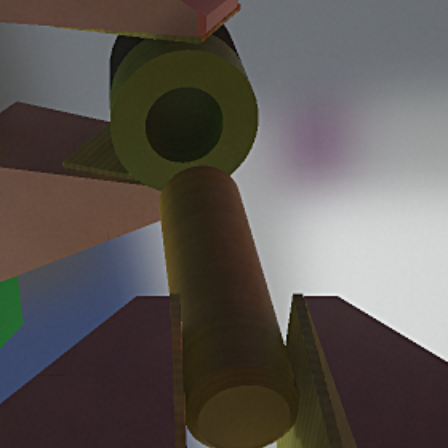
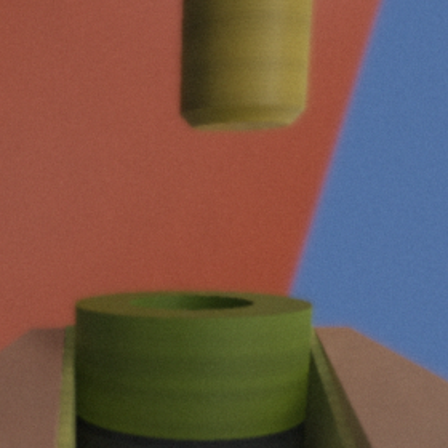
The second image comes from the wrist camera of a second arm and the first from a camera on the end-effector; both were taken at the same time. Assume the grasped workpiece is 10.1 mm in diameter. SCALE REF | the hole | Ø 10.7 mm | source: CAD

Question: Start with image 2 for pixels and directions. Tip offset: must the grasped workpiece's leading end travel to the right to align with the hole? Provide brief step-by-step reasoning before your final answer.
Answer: Tip at (240, 126), hole at (190, 302)
Gap along the axis ≈ 14.2 mm
Pushed straight in, it lands at (232, 300)
Its miss has a component of 41.3 px to the right
Scale that way ≈ 11.8 px/mm
Offset = 41.3 / 11.8 = 3.5 mm
Answer: No

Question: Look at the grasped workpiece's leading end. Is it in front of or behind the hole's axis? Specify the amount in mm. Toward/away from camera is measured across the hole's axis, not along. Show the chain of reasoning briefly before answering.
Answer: Image 2: tip at (240, 126), hole at (190, 302)
Image 1: tip at (198, 199), hole at (184, 126)
Let g be the gap along the axis, d the offset away from image 2's camera, and s the offset to the right in image 2
s ≈ 3.5 mm
In image 2 it looks 14.3 mm out along the axis: 0.99 g + 0.12 d = 14.3
In image 1 it looks -0.1 mm across the axis (right is positive): 0.94 d - 0.35 s = -0.1
Solving: g = 14.3 mm, d = 1.2 mm
Answer: Behind, 1.2 mm
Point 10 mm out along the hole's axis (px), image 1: (190, 157)
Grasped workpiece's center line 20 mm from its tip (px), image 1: (217, 288)
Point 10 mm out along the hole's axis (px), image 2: (194, 181)
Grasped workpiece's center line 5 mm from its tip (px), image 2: (243, 60)
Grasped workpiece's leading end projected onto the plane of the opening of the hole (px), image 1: (189, 151)
